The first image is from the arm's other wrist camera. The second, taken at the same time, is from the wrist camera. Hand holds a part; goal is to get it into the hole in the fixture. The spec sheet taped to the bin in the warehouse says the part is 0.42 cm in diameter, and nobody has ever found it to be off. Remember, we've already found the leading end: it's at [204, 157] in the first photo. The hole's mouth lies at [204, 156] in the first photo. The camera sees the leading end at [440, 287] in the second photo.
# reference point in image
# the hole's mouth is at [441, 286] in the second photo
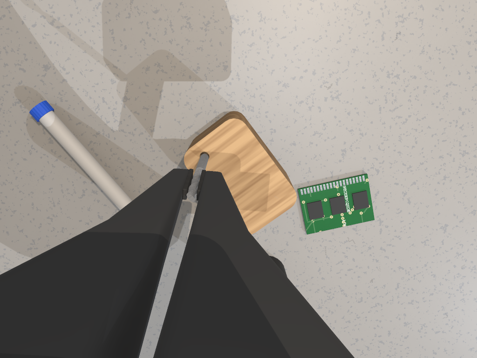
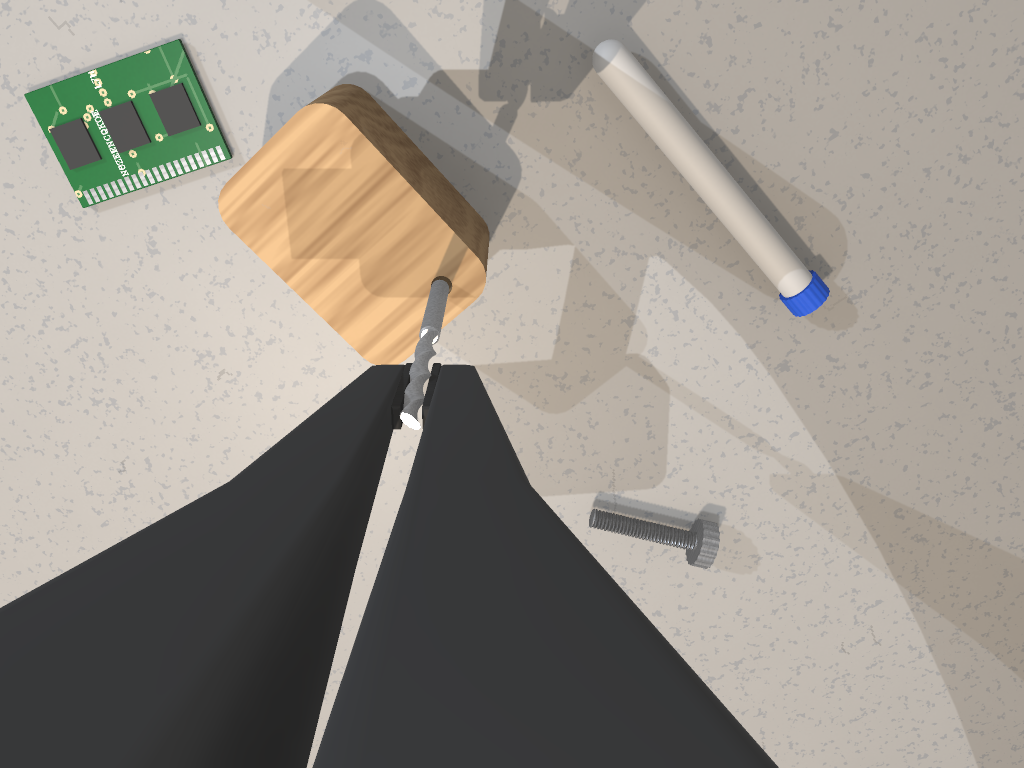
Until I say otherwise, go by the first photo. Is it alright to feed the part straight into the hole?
Yes. It's lined up and straight, so guide it straight in.
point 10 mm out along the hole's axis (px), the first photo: [203, 160]
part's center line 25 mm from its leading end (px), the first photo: [200, 169]
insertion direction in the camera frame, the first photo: [-0.01, -0.26, 0.97]
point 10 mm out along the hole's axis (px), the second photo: [438, 300]
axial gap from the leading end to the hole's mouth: 2 mm
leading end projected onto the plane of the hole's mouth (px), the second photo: [440, 285]
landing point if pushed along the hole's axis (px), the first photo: [204, 156]
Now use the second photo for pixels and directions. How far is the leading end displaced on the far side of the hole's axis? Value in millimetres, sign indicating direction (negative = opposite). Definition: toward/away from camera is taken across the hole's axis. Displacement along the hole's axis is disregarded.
0
